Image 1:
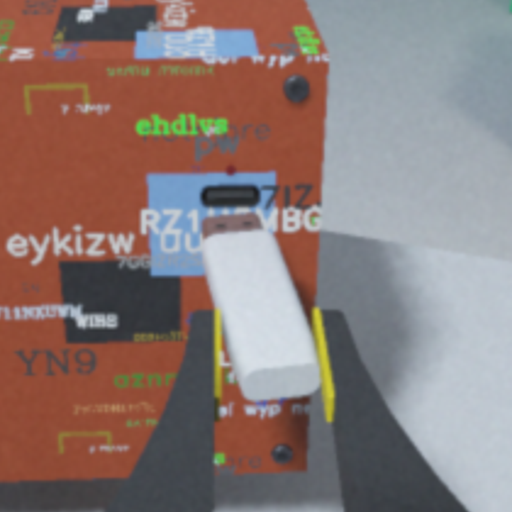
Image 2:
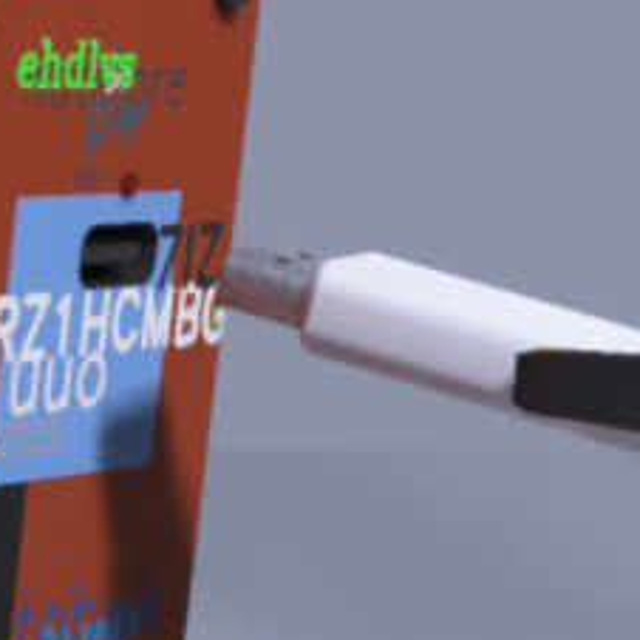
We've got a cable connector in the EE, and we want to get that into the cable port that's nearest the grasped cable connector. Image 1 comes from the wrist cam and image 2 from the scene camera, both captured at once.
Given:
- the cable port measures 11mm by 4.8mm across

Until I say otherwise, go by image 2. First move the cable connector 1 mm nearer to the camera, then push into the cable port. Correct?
Not yet. That move goes the wrong way. Swing the cable connector's back end 7 degrees toward the top of the picture and 9 degrees nearer to the camera, pivoting on its tip. Shift the cable connector 1 mm further from the camera. Then guide it straight in.
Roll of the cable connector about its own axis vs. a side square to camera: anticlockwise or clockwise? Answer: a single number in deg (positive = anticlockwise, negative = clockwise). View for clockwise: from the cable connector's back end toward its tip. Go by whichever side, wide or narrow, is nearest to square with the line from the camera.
10
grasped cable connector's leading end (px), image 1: (230, 223)
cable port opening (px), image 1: (230, 196)
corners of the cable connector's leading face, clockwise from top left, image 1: (200, 216), (259, 210), (259, 230), (200, 235)
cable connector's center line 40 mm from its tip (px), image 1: (282, 382)
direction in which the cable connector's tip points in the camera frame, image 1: [-0.18, -0.62, 0.76]
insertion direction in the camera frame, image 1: [-0.05, -0.51, 0.86]
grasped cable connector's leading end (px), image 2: (244, 273)
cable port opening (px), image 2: (118, 255)
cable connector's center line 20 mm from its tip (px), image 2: (500, 350)
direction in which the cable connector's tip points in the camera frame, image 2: [-0.84, -0.32, 0.44]
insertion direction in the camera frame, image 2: [-0.78, -0.21, 0.59]
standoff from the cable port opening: 11 mm
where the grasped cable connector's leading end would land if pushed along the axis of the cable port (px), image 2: (113, 252)
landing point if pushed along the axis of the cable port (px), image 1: (226, 195)
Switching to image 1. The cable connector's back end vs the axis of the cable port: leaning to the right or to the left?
right
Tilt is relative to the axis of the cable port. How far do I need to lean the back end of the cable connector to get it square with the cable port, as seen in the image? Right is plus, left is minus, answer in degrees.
-7°
